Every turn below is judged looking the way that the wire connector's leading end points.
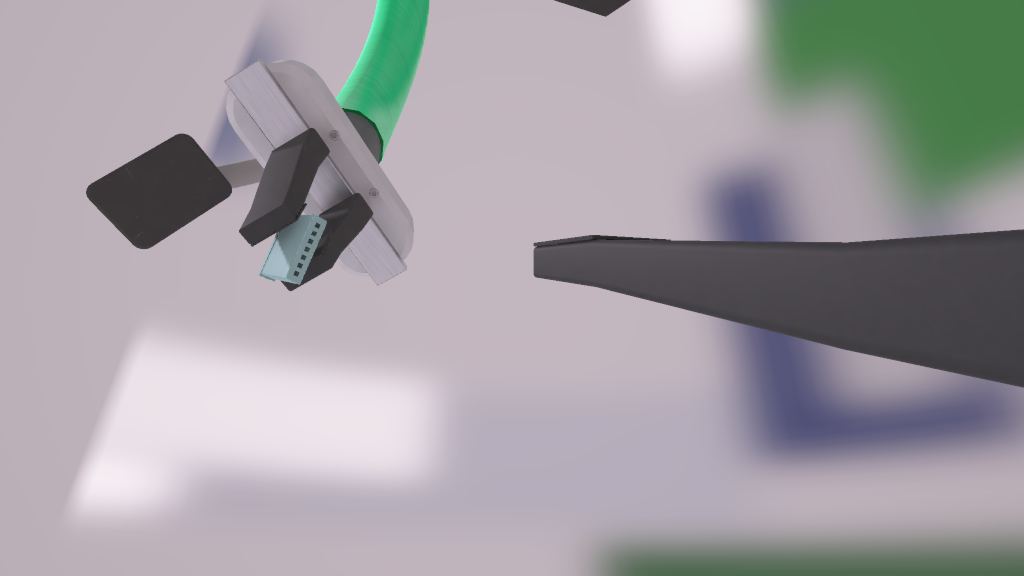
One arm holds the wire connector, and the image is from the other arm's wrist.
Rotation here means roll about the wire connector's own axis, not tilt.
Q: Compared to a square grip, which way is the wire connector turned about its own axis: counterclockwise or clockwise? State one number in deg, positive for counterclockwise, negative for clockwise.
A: -28
